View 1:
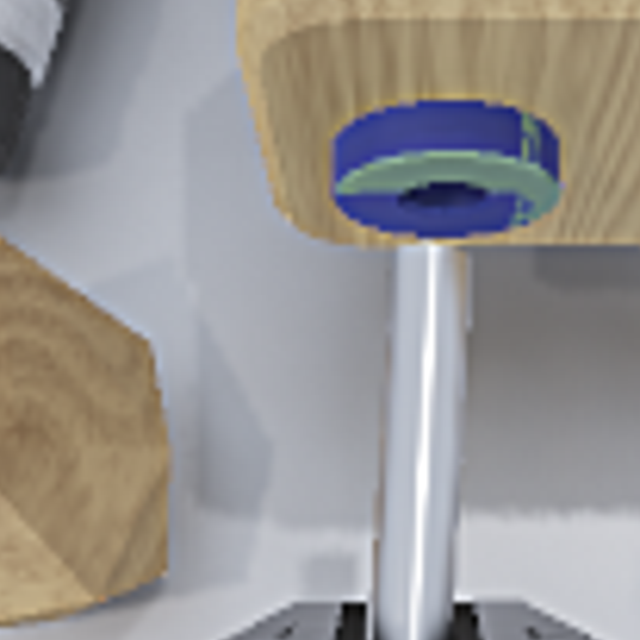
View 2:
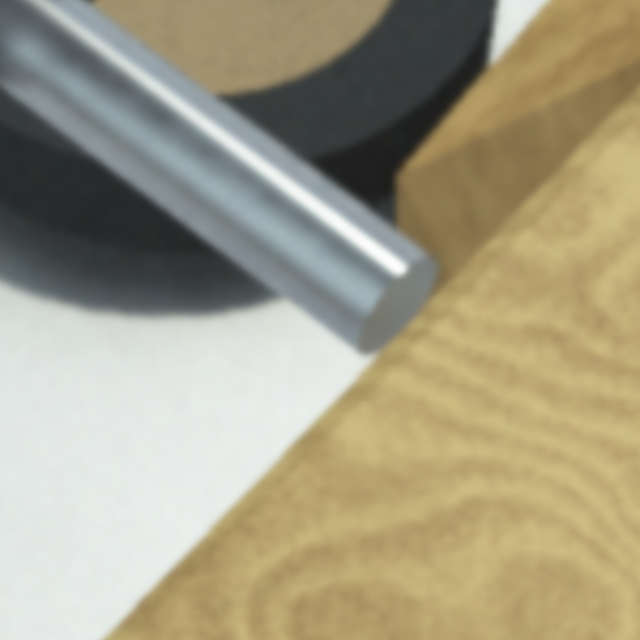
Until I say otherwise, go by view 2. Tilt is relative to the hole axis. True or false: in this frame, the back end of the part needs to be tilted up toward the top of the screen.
False
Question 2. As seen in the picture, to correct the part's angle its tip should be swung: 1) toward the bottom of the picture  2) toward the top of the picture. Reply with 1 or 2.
2
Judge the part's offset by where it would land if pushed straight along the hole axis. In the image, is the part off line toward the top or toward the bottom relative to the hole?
Toward the top
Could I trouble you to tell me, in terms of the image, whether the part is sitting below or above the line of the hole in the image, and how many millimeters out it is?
Above, 1.5 mm
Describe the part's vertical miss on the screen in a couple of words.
Too far up
